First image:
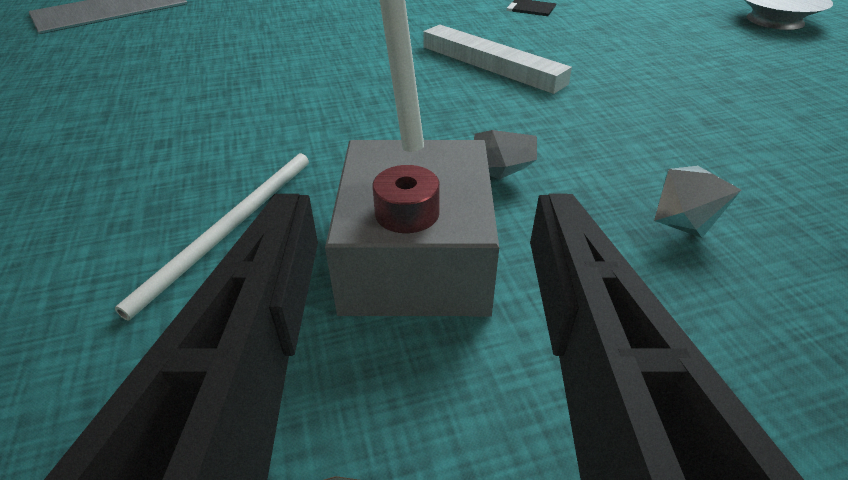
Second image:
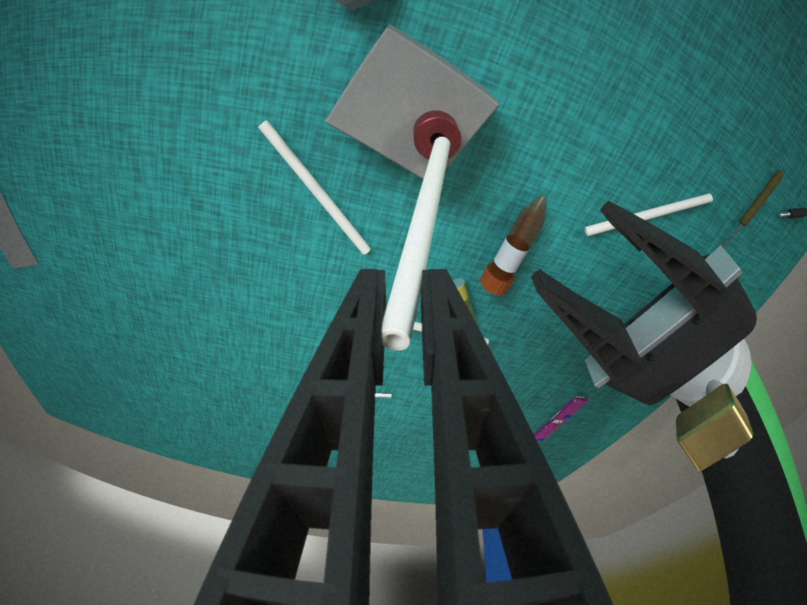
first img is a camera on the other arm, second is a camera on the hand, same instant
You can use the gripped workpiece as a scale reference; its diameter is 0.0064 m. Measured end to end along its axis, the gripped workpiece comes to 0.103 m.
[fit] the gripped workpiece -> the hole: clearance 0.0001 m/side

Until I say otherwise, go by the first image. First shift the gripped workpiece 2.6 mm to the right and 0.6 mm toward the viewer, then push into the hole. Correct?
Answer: Not yet. That move goes the wrong way. Swing the gripped workpiece's tail end 6.0° to the right and 7.7° toward the viewer, pivoting on its leading end. Move the gripped workpiece 2.6 mm to the left and 0.6 mm toward the viewer. Then guide it straight in.
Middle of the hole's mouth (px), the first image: (406, 182)
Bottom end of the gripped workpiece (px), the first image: (413, 147)
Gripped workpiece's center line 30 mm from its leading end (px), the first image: (398, 41)
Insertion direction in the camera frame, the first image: [0.01, 0.75, 0.66]
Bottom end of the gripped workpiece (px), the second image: (442, 144)
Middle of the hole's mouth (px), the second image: (437, 139)
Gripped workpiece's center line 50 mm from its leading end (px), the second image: (427, 204)
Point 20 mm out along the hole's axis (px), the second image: (441, 156)
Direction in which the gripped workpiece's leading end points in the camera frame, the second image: [0.17, -0.69, 0.70]
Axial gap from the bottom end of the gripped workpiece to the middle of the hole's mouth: 12.3 mm
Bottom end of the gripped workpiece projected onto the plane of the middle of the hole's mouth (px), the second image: (439, 134)
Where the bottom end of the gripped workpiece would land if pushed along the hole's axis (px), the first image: (414, 181)
